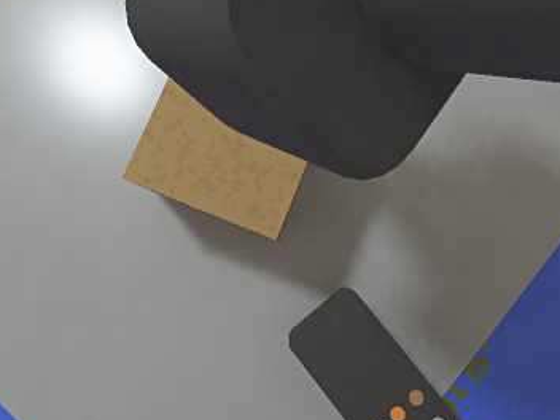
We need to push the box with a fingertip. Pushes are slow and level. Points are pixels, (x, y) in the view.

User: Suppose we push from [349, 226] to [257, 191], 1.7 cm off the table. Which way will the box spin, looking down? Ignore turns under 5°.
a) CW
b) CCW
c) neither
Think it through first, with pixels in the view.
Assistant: In the view, it goes mostly left.
The center of mass is at [232, 157]. Projected to the push's height, it's at [235, 161].
The push's line passes below the center of mass.
Pushing left, below the center of mass, turns it clockwise.
Answer: a
